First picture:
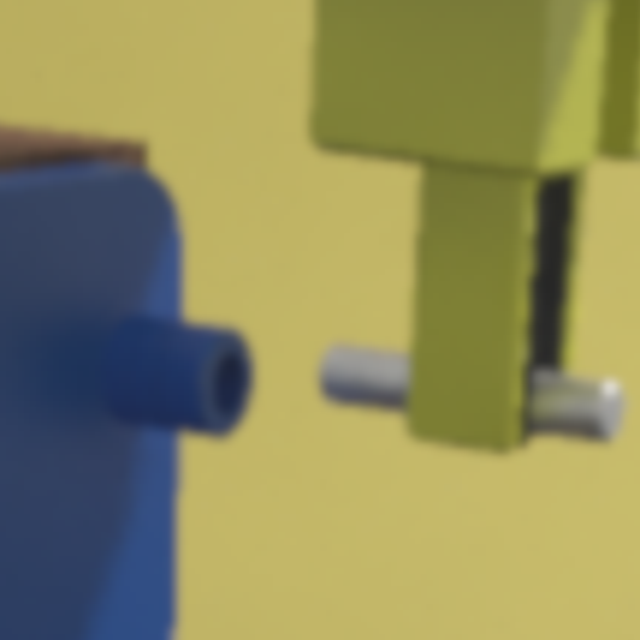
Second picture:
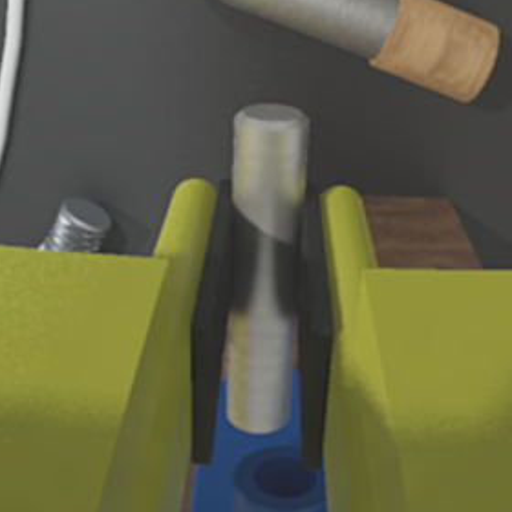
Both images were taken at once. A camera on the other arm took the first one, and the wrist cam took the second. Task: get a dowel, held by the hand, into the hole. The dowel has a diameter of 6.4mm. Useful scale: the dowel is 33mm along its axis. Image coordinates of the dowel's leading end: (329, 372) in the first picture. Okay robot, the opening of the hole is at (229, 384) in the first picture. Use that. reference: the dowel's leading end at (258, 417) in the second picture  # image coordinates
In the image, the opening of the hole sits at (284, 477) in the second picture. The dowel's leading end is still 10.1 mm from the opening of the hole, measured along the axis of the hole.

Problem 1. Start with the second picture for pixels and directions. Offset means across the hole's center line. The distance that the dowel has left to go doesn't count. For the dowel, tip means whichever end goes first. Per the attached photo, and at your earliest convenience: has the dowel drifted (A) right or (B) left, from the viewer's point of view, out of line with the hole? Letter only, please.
B
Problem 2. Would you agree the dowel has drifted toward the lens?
Yes
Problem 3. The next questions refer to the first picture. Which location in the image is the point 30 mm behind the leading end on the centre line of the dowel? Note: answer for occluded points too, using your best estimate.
(591, 410)
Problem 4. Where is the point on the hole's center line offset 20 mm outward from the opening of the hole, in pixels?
(399, 408)
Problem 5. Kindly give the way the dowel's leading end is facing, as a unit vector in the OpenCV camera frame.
[-0.94, -0.17, 0.31]
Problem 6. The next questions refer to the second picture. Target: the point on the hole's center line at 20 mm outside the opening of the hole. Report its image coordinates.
(295, 327)
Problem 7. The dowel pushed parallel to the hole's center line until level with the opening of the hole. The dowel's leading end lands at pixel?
(255, 488)
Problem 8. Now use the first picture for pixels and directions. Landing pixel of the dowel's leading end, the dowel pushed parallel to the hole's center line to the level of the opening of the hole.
(244, 360)
